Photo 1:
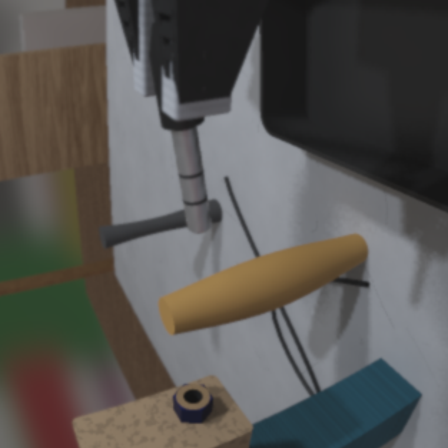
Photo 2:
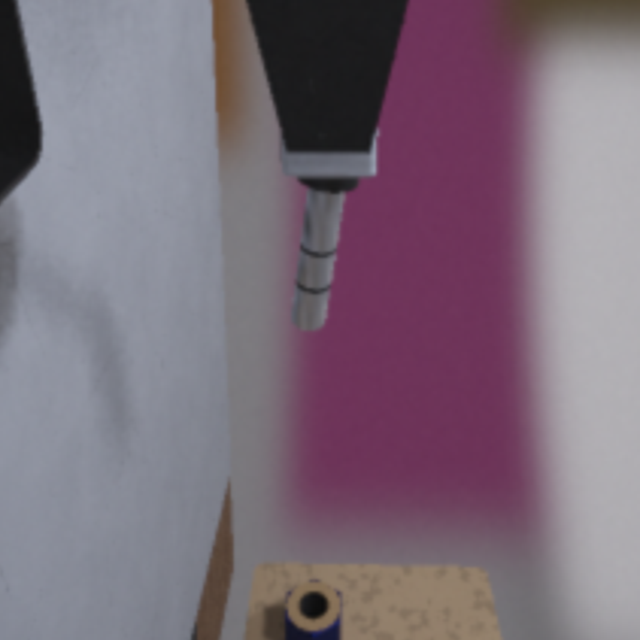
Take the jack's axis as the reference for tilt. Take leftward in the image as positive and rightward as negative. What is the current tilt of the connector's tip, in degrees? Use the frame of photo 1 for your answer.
-8.9°
